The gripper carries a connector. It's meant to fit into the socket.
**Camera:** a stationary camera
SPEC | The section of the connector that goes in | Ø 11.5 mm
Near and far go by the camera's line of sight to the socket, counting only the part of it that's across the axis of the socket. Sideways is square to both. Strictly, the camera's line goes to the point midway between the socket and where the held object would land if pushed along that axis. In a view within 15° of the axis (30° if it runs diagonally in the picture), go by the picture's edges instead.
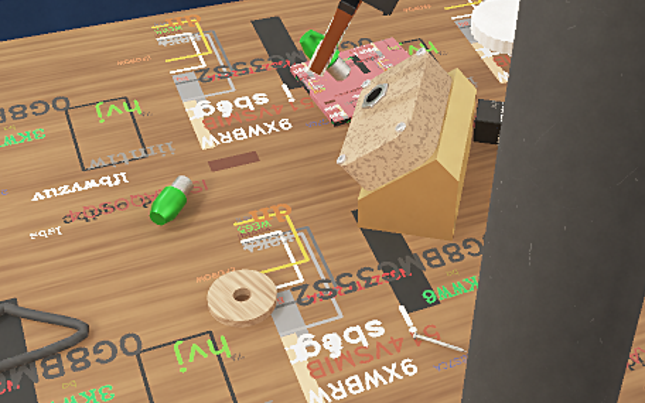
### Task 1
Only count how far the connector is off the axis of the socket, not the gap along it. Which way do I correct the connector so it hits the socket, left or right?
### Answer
right
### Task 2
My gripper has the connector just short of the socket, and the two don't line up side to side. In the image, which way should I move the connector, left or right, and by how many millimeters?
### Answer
Right, 4.4 mm
